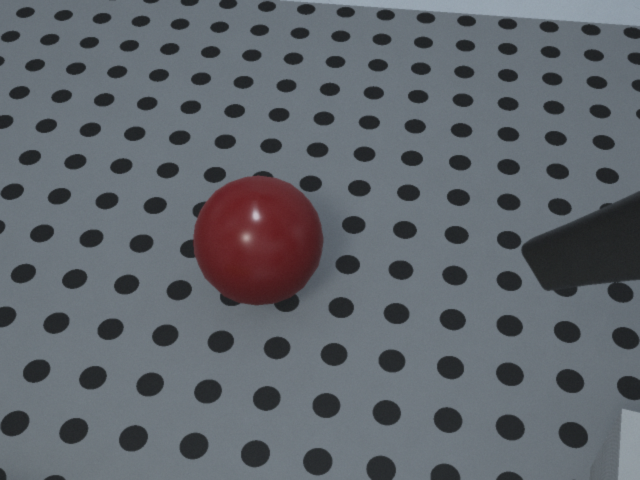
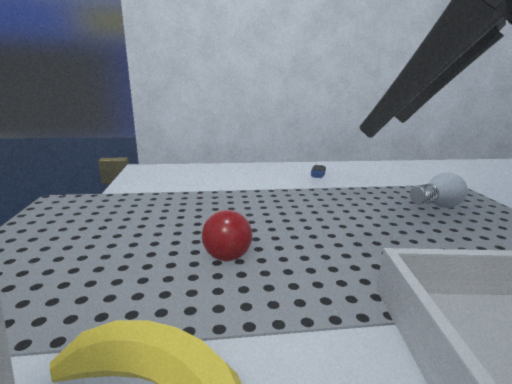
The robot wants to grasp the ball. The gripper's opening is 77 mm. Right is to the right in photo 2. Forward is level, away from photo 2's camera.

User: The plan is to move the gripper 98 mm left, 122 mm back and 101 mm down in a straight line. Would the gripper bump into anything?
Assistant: No.
